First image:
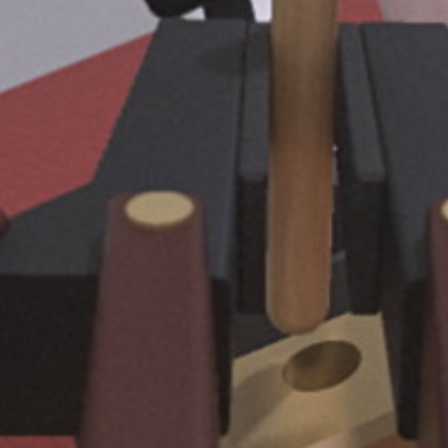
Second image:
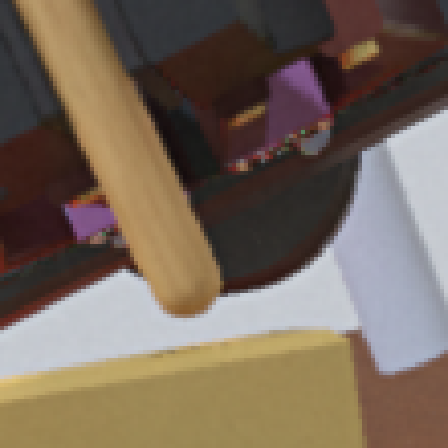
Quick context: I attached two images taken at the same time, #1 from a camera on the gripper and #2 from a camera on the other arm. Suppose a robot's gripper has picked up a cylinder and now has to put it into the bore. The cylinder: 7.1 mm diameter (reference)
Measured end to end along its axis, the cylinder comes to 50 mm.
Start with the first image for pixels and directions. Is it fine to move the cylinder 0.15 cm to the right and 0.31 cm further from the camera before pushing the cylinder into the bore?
No. That move goes the wrong way. Swing the cylinder's back end 16° to the left and 3° further from the camera, pivoting on its leading end. Shift the cylinder 0.15 cm to the right and 0.31 cm nearer to the camera. Then guide it straight in.
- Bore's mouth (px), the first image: (321, 365)
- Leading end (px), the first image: (296, 329)
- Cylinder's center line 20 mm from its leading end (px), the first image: (300, 169)
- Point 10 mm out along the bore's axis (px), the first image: (298, 288)
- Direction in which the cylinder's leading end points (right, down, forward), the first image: [-0.02, 0.95, 0.31]
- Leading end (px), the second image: (200, 314)
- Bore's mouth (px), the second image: (189, 349)
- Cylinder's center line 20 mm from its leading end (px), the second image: (113, 126)
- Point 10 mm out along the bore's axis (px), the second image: (173, 249)
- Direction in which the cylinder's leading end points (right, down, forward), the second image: [0.43, 0.89, 0.13]
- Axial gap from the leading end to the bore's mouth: 0.33 cm
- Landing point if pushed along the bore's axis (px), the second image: (205, 347)
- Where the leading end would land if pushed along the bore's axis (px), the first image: (304, 354)
